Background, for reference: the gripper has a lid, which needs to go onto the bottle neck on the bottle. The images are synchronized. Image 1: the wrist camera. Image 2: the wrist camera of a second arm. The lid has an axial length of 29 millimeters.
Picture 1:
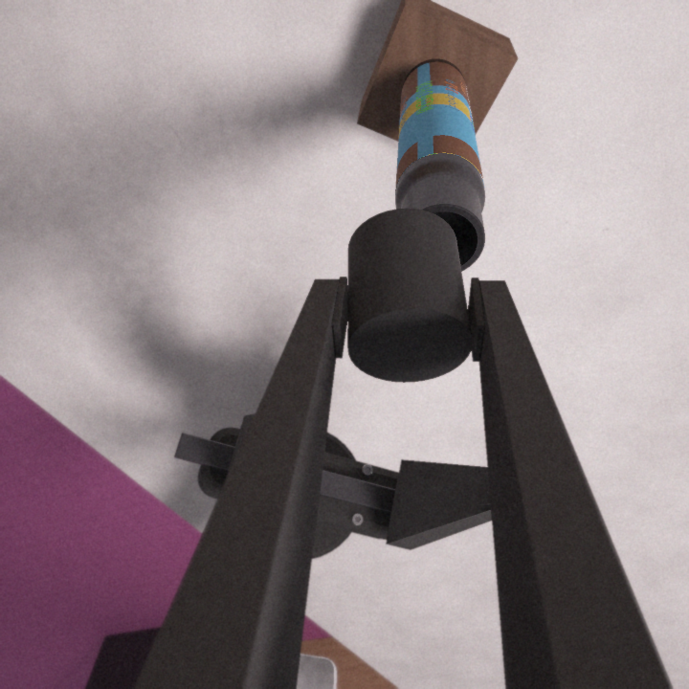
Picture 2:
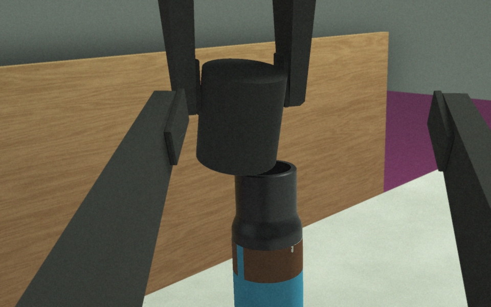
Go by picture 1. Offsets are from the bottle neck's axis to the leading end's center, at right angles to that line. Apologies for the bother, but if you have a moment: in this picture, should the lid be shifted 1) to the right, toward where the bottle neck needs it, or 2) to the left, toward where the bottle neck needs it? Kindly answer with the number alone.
1
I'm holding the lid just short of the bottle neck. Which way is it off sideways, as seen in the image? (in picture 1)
Left.
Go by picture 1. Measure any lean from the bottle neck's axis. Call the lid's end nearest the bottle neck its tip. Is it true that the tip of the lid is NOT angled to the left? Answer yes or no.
no
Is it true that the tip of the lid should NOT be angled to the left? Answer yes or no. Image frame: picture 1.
yes
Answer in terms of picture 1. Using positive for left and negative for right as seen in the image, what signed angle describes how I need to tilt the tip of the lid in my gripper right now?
-4°
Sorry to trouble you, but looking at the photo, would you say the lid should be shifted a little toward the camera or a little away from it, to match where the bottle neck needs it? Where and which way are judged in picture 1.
away
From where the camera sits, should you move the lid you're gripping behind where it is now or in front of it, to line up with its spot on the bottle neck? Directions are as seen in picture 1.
Behind
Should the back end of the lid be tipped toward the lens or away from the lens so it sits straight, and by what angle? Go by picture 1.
Toward the lens, 12°
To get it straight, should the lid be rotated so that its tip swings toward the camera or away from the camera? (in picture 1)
Away from the camera
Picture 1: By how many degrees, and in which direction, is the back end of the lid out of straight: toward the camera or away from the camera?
12°, away from the camera
